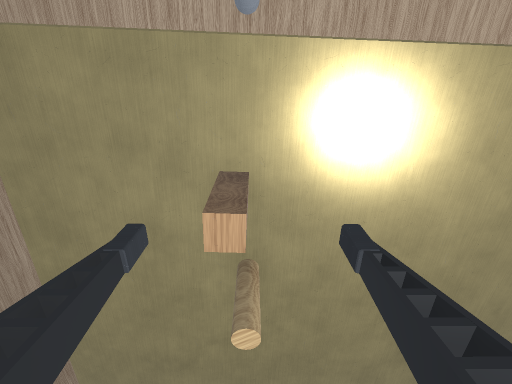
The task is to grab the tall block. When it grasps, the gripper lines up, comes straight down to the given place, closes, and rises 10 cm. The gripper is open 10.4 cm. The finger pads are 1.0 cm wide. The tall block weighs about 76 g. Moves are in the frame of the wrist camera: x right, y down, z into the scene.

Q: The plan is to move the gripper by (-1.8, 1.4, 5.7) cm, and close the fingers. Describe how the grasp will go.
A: The fingers miss it, and close on air.

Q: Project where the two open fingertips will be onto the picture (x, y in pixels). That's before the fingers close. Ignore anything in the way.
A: (156, 240) and (292, 240)

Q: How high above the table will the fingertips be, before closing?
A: 11.2 cm

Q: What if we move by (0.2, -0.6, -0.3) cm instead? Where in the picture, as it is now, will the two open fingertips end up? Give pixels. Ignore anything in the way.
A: (148, 224) and (345, 224)

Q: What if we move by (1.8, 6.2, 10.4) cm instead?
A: (214, 279) and (322, 279)

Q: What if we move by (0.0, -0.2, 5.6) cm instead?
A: (179, 218) and (315, 219)

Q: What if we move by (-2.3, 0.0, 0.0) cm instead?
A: (105, 234) and (298, 234)
